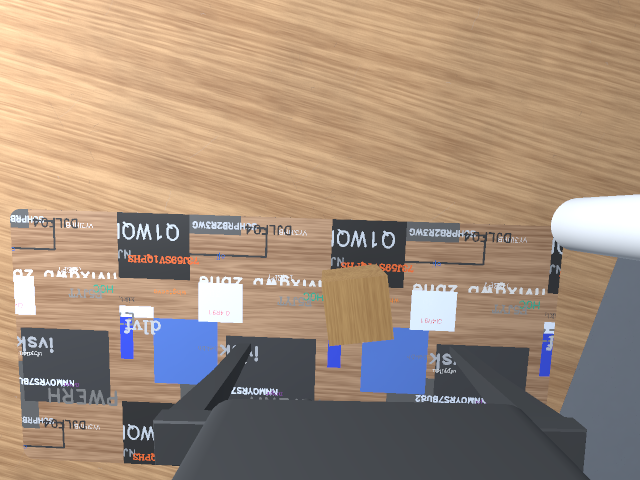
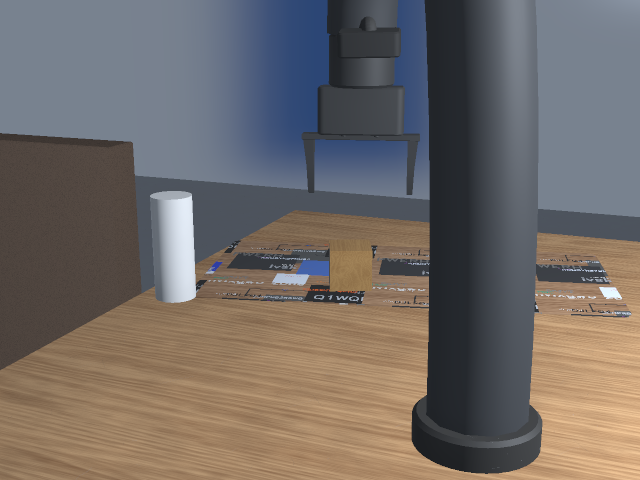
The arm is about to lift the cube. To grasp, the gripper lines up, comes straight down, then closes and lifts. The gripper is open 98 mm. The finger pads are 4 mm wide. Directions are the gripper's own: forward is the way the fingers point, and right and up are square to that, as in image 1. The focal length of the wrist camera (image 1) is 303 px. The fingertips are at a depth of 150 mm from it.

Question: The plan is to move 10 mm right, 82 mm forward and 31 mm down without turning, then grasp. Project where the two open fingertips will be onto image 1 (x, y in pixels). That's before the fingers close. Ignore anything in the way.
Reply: (291, 339) and (417, 340)

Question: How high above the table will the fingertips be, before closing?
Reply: 20 mm

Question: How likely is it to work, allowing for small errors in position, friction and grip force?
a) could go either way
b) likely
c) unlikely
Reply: c

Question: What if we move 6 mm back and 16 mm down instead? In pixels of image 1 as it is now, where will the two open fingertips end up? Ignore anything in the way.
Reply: (248, 384) and (452, 387)

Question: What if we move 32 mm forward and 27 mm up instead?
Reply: (263, 279) and (429, 280)
